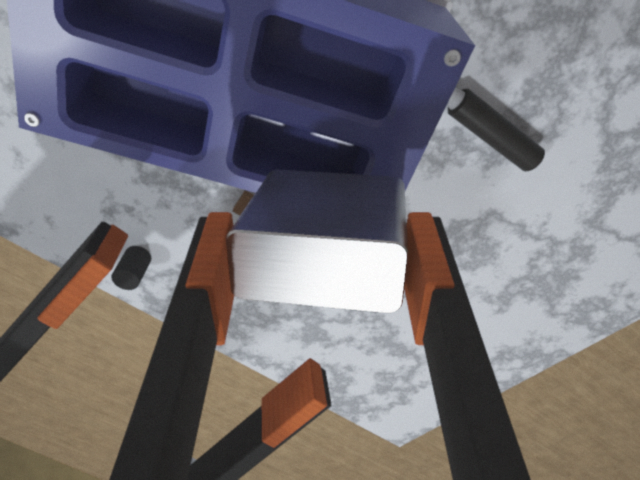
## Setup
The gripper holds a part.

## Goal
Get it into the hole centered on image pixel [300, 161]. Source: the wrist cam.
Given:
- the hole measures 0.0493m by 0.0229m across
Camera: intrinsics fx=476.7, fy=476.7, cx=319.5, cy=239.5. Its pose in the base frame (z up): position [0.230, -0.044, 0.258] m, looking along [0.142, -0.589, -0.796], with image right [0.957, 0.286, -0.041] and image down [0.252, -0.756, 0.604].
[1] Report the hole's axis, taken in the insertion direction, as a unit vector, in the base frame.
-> [0.00, 0.00, -1.00]
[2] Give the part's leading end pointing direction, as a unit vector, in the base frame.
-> [0.14, -0.13, -0.98]
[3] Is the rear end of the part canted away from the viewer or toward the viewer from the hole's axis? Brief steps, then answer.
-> If it were straight, the part would be seen about 33° from end-on
It's seen about 24° from end-on
Its rear end leans 33 - 24 = 9° toward the viewer, so its leading end points away from the viewer
So: toward
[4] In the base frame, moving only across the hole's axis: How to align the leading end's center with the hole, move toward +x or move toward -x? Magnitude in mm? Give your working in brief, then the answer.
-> Move to the right ≈ -13.8 mm, along [0.98, 0.21, 0.00]
Move away from the viewer ≈ -7.9 mm, along [0.21, -0.98, 0.00]
x: -13.8 × 0.98 + -7.9 × 0.21 = -15.2 mm
So: 15.2 mm -x
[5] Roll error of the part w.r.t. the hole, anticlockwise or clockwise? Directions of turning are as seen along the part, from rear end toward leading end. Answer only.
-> anticlockwise
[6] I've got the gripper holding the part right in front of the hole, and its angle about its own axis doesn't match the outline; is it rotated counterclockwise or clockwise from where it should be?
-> It's rotated 17° counterclockwise from where it should be.
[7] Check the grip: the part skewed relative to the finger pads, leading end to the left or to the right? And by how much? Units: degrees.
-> 8° right
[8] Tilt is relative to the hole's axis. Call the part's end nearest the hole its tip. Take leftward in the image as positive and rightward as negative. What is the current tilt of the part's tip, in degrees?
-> -6°
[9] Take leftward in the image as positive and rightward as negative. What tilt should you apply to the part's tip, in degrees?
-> 6°
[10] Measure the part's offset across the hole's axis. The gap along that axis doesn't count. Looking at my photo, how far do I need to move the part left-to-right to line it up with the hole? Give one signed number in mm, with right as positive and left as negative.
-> -13.8 mm
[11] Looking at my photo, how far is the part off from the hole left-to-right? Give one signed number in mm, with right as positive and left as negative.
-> +13.8 mm
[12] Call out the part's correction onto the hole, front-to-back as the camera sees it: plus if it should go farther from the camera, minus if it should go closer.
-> -7.9 mm
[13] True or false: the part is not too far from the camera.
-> False
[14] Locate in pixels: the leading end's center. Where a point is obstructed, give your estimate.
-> [334, 201]
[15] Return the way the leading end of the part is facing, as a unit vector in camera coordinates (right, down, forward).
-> [0.14, -0.46, 0.88]
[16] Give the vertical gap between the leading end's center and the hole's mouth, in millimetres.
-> 13.5
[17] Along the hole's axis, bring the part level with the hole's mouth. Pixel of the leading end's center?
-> [334, 182]
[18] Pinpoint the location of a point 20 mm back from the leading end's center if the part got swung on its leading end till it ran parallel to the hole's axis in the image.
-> [333, 235]
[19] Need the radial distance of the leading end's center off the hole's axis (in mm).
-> 15.9
